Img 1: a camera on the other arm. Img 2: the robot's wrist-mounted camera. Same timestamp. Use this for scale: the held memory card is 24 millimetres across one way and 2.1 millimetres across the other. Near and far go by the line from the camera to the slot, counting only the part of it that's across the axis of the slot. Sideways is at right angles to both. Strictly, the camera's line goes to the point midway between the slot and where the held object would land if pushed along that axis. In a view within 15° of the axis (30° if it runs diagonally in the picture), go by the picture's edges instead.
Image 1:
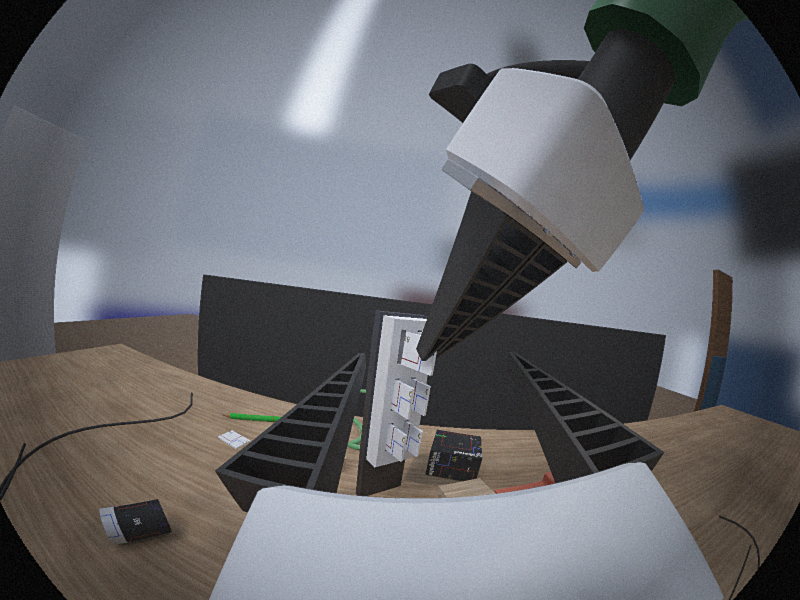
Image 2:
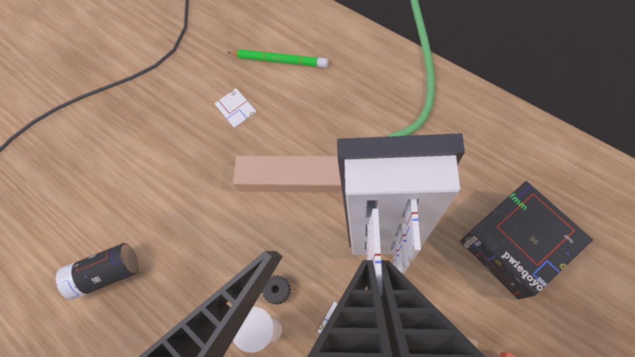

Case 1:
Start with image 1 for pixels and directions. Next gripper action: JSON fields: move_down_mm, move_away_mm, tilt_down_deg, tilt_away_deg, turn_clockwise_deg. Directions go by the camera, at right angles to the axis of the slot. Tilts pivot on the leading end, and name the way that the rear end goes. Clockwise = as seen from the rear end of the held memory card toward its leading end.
{"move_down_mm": 0.1, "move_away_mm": -0.3, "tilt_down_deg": 1, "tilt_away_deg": 0, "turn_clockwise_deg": -3}

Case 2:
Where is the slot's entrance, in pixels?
(401, 347)

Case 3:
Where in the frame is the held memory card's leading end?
(404, 348)

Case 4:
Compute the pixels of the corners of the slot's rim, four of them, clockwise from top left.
(401, 329), (406, 329), (401, 364), (396, 364)

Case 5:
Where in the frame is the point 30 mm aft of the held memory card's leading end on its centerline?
(432, 357)

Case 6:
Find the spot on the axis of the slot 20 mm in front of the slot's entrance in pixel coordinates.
(419, 353)

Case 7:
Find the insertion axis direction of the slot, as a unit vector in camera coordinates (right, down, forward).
[-0.59, -0.08, 0.80]

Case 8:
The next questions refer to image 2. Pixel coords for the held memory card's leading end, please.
(372, 217)

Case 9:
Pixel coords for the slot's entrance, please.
(371, 209)

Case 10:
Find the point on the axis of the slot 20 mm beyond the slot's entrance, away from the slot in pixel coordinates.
(374, 258)

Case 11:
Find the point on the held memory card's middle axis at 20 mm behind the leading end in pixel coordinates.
(375, 266)

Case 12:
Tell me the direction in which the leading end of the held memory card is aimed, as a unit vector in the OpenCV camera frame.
[0.00, -0.93, 0.37]

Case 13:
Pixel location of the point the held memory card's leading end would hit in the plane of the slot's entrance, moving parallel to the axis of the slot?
(372, 209)

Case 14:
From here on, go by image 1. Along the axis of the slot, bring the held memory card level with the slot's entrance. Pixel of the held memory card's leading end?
(402, 347)
